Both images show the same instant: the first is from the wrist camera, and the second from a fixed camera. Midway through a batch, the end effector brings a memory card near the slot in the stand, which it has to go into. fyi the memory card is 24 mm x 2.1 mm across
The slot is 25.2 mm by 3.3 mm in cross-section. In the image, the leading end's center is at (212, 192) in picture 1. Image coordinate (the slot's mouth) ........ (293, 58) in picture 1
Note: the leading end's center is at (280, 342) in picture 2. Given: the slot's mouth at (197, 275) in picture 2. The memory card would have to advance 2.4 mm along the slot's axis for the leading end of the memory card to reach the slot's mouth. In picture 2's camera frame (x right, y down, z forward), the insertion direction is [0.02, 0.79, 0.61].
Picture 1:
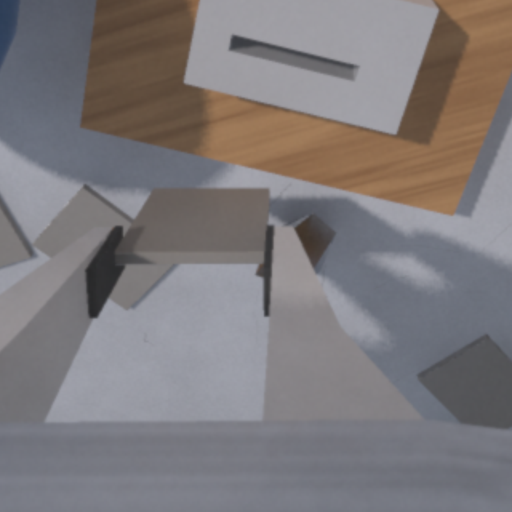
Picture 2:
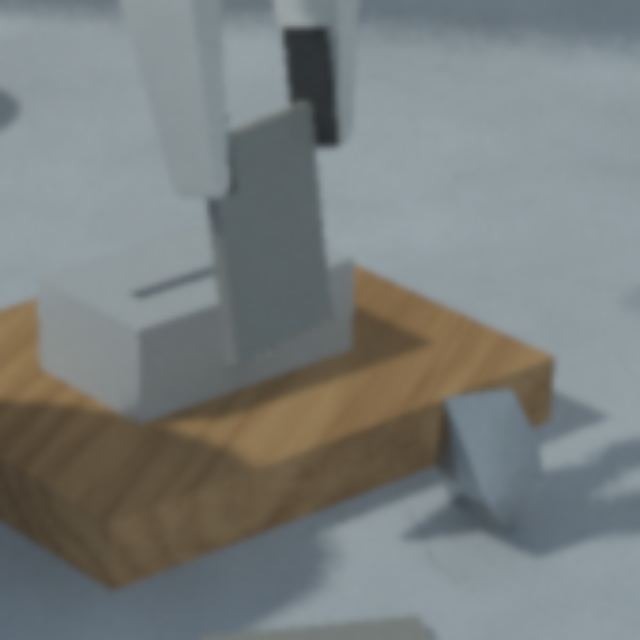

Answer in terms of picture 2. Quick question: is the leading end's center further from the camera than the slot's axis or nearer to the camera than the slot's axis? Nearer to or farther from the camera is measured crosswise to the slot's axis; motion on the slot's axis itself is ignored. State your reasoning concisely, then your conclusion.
Picture 2: leading end at (280, 342), slot at (197, 275)
Picture 1: leading end at (212, 192), slot at (293, 58)
Let g be the gap along the axis, d the offset away from picture 2's camera, and s the offset to the right in picture 2
s ≈ 12.7 mm
In picture 2 it looks -9.7 mm out along the axis: 0.92 g + 0.39 d - 0.01 s = -9.7
In picture 1 it looks 29.4 mm out along the axis: 0.31 g - 0.65 d + 0.7 s = 29.4
Solving: g = 2.5 mm, d = -30.4 mm
Final answer: Nearer

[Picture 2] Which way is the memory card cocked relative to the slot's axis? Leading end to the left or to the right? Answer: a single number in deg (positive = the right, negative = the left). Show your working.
Leading end at (280, 342)
30 mm back along its center line: (257, 136)
If it were straight, that would be at (283, 143)
The difference has a component of 25.9 px to the left
At about 7.04 px/mm, that's 25.9 / 7.04 = 3.7 mm
Its tail end leans asin(3.7 / 30) = 7° that way, so its leading end points to the right
Final answer: 7

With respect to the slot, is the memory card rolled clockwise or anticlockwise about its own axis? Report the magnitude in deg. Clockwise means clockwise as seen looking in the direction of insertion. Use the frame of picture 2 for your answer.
Anticlockwise, 14 deg

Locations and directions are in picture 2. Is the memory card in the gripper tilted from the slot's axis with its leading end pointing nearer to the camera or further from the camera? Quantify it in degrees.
Nearer, 9 deg
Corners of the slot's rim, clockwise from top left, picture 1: (231, 34), (359, 66), (354, 81), (228, 50)
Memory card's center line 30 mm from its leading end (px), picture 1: (191, 253)
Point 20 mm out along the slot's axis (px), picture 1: (289, 96)
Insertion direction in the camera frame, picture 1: [0.04, -0.39, 0.92]
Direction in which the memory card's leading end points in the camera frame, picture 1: [0.00, -0.21, 0.98]
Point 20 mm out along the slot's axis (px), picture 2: (197, 151)
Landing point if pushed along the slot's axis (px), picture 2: (280, 357)
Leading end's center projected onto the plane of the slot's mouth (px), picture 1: (213, 186)

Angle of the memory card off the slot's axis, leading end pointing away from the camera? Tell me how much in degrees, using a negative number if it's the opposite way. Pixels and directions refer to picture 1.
11

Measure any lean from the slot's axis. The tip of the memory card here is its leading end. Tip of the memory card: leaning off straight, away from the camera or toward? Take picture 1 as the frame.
Away

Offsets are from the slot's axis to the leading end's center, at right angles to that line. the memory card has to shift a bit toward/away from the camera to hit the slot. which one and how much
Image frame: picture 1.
toward, 31.6 mm

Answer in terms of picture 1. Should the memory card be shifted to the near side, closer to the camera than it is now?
Yes
